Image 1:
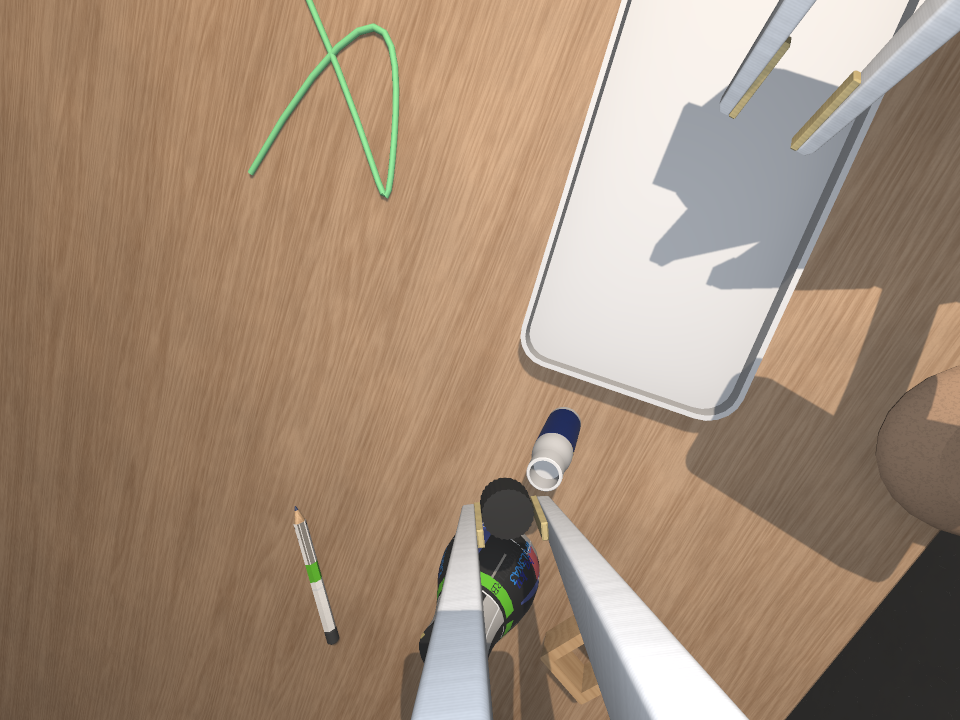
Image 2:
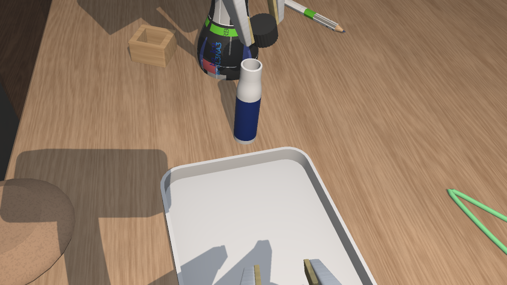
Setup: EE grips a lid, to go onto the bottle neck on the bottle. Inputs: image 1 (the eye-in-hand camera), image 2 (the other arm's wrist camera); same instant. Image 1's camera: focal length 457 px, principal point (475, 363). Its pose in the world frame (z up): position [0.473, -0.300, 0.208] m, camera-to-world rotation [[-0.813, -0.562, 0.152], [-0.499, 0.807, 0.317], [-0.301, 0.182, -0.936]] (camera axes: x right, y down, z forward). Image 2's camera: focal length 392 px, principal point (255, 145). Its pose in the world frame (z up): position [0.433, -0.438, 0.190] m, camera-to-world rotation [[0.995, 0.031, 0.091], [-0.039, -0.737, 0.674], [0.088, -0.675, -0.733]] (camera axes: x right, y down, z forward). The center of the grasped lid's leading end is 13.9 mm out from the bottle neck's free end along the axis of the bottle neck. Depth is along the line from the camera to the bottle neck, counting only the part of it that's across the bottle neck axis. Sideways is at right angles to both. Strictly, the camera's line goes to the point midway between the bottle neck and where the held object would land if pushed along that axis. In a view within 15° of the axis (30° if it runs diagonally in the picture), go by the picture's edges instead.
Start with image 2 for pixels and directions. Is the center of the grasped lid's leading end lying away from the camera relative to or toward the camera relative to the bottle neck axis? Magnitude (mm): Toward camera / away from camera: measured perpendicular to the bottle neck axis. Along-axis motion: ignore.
Away, 13.4 mm
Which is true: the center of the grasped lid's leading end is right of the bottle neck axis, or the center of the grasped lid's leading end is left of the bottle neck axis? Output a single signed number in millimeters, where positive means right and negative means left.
6.2
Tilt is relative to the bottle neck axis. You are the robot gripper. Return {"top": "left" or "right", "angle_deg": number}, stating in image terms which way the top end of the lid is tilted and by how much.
{"top": "left", "angle_deg": 13}
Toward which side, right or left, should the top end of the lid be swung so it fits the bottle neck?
right
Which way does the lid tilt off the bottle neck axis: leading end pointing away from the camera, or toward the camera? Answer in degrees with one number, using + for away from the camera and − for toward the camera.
16
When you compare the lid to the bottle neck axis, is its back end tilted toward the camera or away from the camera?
Toward
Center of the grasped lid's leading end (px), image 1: (504, 501)
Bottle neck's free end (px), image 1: (544, 474)
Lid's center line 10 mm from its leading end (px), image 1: (507, 512)
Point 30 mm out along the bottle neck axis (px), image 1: (530, 509)
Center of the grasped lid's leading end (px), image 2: (263, 36)
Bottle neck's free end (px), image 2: (251, 64)
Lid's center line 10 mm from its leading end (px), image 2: (261, 26)
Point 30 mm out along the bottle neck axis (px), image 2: (255, 24)
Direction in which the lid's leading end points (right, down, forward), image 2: [0.16, 0.47, 0.87]
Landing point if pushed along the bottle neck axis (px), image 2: (261, 54)
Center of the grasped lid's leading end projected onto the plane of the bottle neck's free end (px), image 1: (512, 485)
